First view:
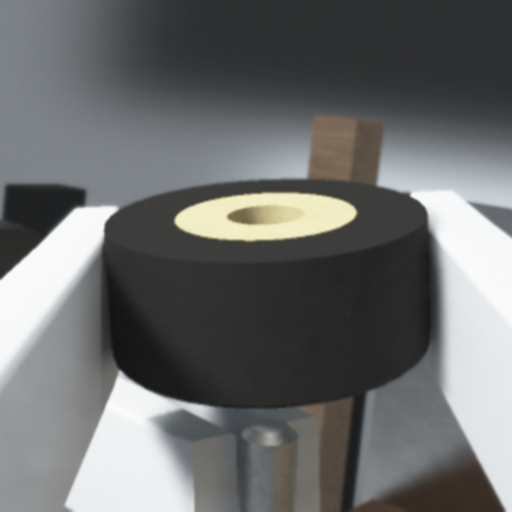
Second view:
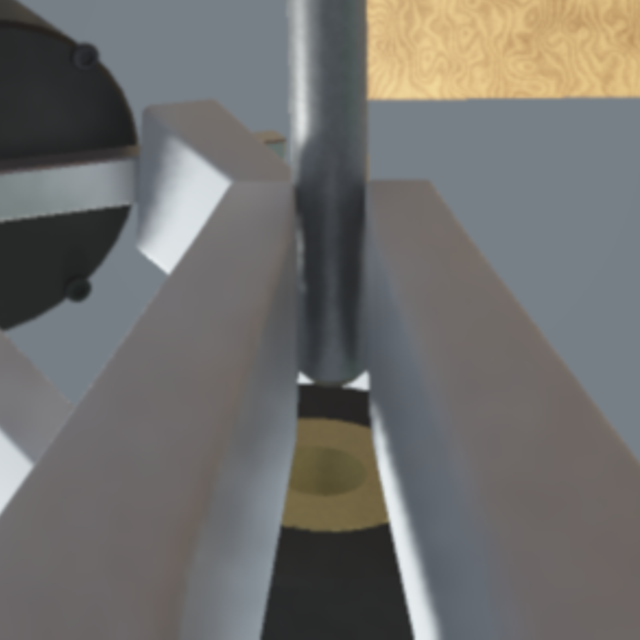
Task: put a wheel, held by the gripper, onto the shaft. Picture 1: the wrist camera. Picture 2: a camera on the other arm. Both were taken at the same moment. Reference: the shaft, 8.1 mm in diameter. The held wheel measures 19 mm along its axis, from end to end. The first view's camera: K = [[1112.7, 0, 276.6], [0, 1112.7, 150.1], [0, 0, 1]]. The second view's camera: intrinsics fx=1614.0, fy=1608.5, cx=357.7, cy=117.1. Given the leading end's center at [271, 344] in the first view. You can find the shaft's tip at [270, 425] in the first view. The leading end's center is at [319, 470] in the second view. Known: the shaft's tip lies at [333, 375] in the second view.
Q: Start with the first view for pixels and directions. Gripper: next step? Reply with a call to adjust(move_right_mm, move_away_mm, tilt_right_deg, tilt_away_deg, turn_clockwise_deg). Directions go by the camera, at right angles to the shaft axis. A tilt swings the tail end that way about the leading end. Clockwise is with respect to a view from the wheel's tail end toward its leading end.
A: adjust(0.0, 3.2, 4, 4, 0)
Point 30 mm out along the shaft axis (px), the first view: [274, 220]
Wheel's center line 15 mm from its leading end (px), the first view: [266, 240]
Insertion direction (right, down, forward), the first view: [-0.02, 0.99, 0.13]
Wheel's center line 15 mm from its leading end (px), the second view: [309, 584]
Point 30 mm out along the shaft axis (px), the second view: [336, 614]
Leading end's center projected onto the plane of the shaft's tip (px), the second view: [317, 365]
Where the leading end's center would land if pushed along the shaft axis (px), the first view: [269, 434]
